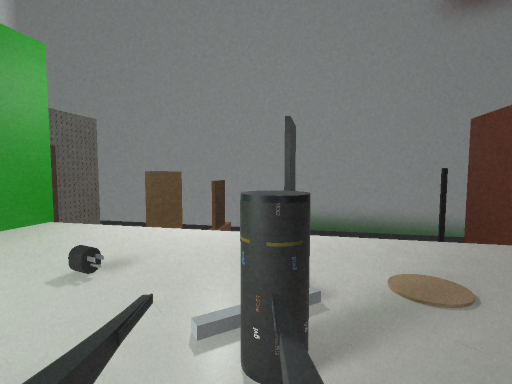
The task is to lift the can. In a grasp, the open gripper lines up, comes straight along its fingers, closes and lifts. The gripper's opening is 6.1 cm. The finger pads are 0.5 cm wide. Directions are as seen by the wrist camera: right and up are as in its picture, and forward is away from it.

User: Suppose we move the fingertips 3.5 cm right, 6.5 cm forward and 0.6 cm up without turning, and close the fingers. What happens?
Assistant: It's held firmly, and lifts cleanly.

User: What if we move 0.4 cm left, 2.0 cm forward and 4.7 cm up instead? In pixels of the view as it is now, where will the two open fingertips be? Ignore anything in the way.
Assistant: (159, 205) and (263, 205)

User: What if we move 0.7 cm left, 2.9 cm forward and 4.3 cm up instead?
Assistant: (159, 210) and (258, 210)

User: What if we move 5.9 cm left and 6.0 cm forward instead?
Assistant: (102, 267) and (186, 267)

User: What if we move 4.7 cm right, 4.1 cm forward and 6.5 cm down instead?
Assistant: (247, 373) and (340, 373)

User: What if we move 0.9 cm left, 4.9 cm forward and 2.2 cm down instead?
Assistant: (166, 303) and (255, 303)

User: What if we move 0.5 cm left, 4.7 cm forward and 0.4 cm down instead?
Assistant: (171, 277) and (260, 277)

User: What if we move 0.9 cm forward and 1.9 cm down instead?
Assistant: (158, 326) and (270, 326)
